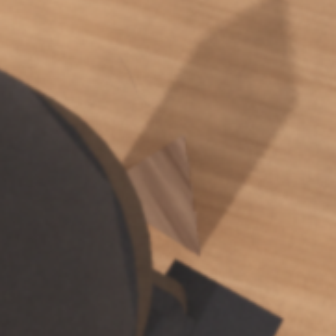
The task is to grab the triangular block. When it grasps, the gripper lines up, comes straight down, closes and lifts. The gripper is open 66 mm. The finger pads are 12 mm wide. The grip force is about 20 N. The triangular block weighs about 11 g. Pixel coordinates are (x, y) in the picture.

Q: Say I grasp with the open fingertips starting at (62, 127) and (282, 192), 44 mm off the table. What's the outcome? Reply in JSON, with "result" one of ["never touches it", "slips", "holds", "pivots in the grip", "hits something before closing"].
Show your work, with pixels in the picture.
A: Way in: clear.
Between the pads: nothing. They close 6 mm short of it.
Answer: {"result": "never touches it"}
